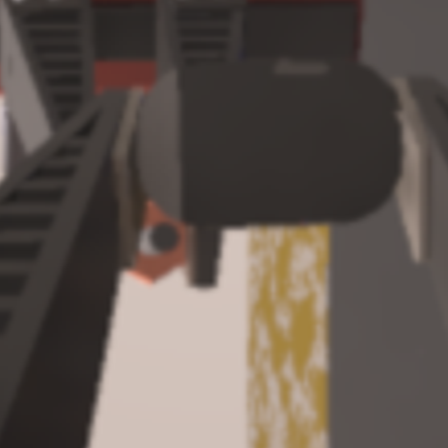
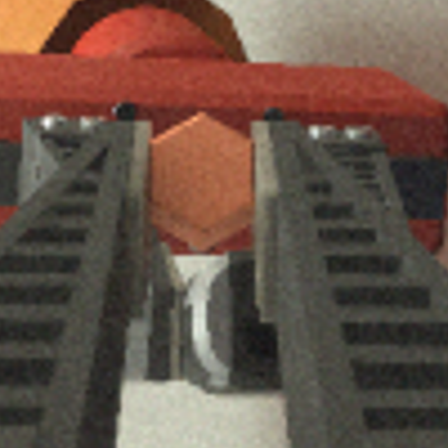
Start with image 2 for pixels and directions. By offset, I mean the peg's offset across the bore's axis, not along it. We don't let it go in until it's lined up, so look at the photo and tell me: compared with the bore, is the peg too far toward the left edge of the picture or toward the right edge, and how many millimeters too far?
Toward the left edge, 9.4 mm
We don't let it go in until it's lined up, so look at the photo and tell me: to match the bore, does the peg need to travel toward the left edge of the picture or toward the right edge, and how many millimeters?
Toward the right edge, 9.4 mm
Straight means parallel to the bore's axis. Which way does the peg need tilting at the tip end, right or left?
Left
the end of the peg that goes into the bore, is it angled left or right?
right
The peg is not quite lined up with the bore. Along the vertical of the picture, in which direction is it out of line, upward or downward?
Upward
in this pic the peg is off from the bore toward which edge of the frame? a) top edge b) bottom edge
a
